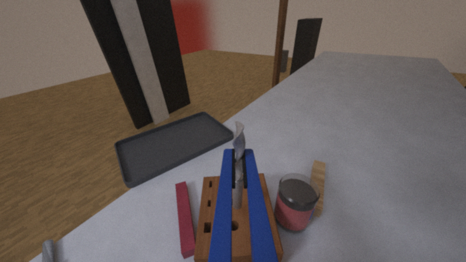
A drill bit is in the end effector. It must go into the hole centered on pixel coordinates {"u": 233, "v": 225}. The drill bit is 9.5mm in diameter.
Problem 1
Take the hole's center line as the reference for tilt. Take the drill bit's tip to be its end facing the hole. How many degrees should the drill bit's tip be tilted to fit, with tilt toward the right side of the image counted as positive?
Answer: 2°

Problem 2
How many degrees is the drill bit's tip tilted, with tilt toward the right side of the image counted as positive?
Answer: -2°

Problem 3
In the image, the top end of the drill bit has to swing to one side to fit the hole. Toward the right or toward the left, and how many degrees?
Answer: Toward the left, 2°

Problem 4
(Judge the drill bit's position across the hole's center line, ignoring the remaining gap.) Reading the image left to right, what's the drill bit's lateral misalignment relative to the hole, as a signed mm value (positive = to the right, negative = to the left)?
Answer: +5 mm

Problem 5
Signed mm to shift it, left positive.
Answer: 5 mm

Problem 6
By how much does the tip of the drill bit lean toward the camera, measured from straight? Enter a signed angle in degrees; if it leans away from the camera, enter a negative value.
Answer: -3°

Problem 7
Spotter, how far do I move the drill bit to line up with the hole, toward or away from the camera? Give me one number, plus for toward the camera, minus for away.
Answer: +9 mm

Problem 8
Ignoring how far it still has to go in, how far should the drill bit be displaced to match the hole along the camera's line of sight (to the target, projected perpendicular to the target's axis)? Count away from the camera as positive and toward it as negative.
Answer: -9 mm
